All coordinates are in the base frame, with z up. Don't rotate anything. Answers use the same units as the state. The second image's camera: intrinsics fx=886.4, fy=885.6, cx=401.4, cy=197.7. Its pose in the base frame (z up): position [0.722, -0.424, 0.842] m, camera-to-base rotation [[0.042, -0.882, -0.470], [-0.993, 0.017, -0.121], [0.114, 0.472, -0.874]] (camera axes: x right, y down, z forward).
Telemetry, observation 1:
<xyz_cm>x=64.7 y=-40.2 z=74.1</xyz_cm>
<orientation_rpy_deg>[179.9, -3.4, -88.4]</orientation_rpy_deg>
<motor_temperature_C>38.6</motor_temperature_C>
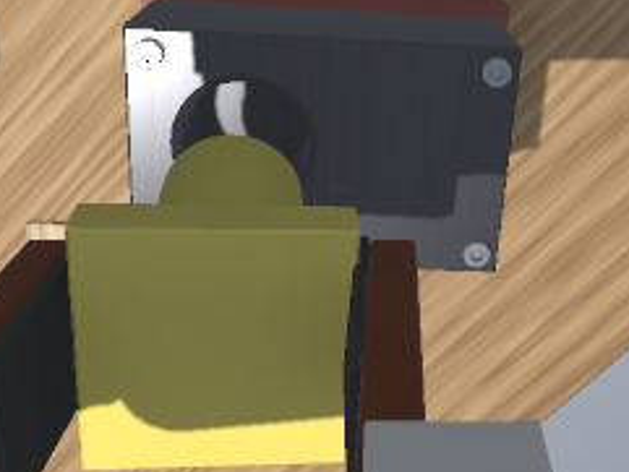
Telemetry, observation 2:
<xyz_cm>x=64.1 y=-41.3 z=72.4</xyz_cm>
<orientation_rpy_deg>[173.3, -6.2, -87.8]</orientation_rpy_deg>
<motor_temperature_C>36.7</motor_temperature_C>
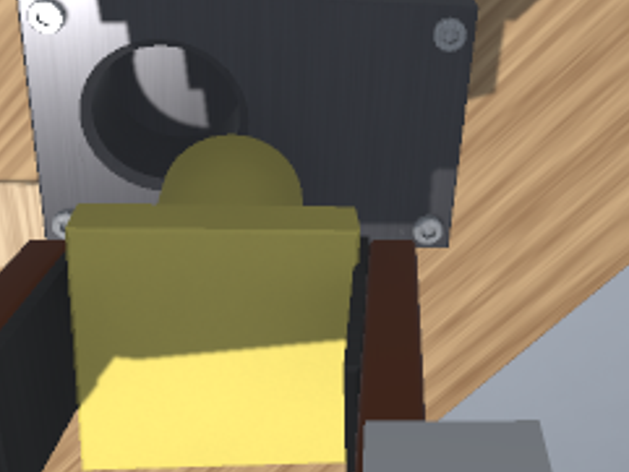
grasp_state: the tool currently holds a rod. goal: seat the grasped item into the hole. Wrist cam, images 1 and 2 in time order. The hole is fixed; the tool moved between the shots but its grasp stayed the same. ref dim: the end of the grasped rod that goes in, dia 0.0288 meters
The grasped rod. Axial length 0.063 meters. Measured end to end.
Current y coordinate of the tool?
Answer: -41.3
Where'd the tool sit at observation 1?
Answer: x=64.7 y=-40.2 z=74.1
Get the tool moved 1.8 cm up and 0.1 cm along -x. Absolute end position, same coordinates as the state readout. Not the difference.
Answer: x=64.0 y=-41.3 z=74.2
